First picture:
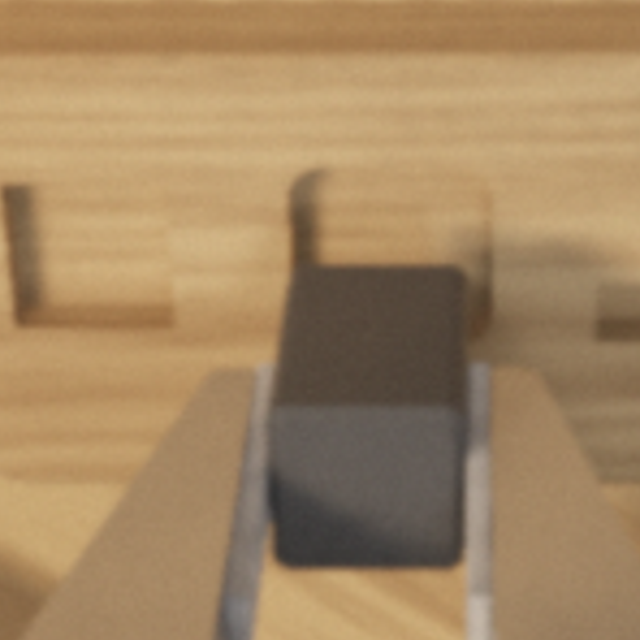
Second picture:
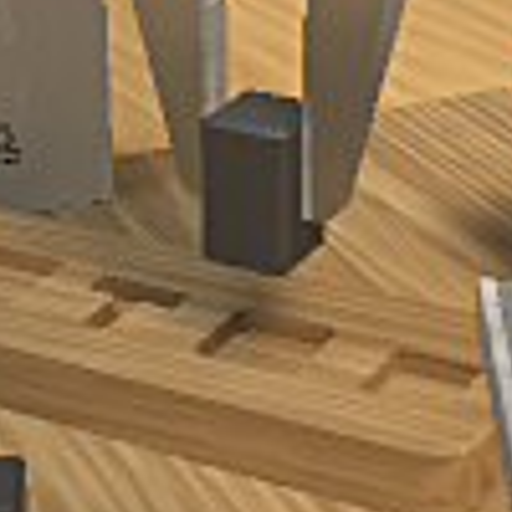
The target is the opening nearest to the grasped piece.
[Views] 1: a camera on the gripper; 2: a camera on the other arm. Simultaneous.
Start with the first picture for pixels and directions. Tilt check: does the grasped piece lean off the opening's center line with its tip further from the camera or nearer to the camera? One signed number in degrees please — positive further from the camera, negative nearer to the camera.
0

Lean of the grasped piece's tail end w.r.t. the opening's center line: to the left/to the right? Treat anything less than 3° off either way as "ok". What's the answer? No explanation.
ok

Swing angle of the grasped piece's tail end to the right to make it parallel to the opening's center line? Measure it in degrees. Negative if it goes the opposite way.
0

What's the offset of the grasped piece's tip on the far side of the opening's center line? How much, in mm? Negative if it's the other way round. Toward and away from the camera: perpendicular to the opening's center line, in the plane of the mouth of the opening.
-1.2
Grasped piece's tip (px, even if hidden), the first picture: (380, 336)
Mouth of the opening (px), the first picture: (391, 258)
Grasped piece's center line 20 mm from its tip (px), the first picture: (368, 472)
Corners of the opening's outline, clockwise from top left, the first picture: (286, 167), (492, 167), (491, 345), (293, 344)
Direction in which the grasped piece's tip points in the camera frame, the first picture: [0.01, -0.50, 0.86]
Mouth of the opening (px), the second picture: (265, 340)
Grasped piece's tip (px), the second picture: (263, 253)
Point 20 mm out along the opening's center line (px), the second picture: (265, 223)
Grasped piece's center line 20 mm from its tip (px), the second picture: (264, 130)
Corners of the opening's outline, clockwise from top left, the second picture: (188, 352), (242, 305), (341, 328), (290, 377)
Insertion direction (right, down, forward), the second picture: [0.01, 0.90, 0.43]
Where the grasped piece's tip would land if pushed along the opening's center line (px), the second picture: (264, 344)
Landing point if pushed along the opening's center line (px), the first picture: (386, 245)
